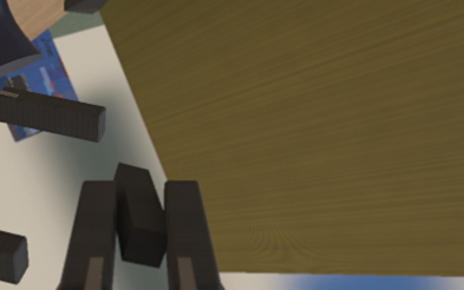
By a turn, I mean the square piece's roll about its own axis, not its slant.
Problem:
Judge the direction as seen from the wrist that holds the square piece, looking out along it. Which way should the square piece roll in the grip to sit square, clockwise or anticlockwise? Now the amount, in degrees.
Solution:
17.5° anticlockwise
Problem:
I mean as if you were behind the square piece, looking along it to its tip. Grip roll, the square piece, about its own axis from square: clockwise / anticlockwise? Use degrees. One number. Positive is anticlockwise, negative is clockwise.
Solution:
-17.5
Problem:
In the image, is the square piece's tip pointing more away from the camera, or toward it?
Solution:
Away
